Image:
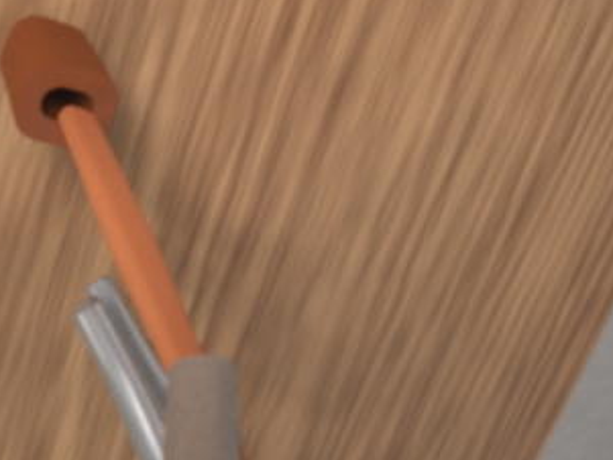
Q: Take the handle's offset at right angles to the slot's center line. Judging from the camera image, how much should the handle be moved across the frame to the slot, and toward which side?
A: 1.0 mm toward the left

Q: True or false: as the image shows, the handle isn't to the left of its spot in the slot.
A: True

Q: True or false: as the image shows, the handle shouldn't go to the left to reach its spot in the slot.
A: False

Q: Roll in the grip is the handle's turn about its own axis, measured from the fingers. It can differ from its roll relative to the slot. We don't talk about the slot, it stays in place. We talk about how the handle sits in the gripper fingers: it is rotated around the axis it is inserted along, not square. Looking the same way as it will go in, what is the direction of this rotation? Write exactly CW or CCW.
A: CW

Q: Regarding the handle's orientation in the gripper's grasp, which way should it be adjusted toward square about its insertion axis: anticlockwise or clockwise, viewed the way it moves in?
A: Anticlockwise

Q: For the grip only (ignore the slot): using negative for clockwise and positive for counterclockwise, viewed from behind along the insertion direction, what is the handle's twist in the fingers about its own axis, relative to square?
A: -31°
